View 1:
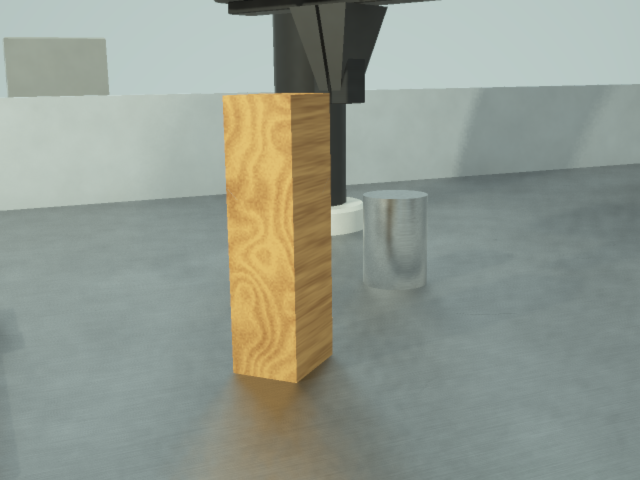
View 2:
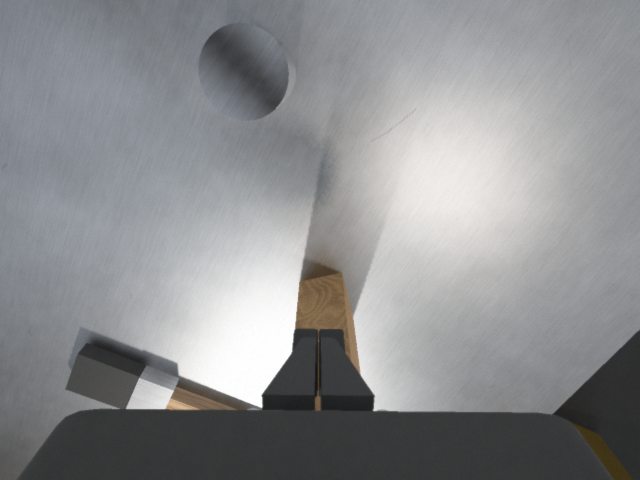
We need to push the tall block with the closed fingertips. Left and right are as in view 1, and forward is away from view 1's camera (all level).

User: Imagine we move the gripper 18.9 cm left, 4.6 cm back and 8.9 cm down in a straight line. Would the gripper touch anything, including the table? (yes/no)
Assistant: yes
